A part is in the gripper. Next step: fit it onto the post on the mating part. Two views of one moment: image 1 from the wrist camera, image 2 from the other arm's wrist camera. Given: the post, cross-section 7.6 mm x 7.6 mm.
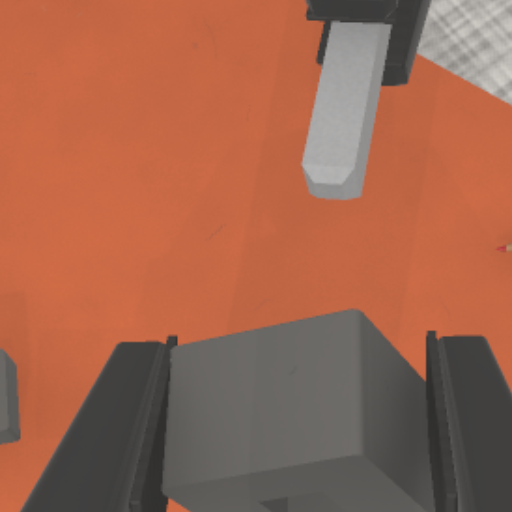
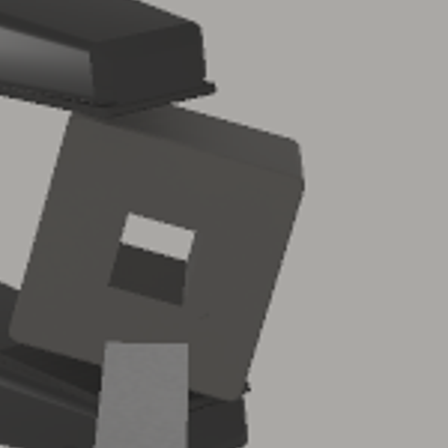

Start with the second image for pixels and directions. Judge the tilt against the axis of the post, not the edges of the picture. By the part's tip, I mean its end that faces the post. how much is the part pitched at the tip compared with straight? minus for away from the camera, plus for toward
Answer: +10°
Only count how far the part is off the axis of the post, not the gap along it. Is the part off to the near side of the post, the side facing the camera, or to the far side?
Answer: far
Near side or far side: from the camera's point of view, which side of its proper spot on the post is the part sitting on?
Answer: Far side
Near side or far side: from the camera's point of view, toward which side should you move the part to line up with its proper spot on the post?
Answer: Near side
